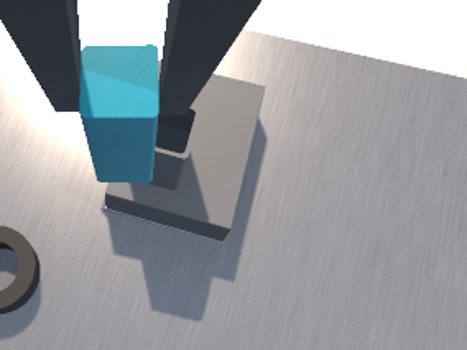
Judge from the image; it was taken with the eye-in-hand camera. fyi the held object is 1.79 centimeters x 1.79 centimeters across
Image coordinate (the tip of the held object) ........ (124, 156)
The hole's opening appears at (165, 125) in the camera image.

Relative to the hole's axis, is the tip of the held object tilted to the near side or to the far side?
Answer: Far side

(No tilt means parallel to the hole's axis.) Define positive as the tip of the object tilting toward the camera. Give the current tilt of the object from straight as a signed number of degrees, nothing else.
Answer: -6

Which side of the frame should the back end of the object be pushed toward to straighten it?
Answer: Right

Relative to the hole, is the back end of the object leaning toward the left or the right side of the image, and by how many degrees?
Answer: Toward the left side, 2 degrees

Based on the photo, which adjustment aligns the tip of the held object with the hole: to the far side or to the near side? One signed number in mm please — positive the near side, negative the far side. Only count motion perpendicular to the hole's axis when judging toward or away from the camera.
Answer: -27.0

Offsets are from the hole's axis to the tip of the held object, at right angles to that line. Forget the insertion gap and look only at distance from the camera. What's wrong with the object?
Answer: Too close to the camera.

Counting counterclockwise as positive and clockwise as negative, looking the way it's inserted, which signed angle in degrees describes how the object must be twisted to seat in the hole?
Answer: -15°

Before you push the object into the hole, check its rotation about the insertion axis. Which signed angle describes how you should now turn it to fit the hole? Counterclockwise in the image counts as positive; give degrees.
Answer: -15°

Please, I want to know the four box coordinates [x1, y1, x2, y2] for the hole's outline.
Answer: [134, 97, 196, 154]

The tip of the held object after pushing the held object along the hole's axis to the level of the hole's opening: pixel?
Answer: (123, 187)

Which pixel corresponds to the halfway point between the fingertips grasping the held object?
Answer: (120, 107)

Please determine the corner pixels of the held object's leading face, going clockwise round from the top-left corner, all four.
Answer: (98, 129), (152, 130), (152, 183), (96, 182)

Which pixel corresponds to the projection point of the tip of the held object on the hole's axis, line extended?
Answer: (173, 87)

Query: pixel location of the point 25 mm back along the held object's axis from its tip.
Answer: (123, 131)
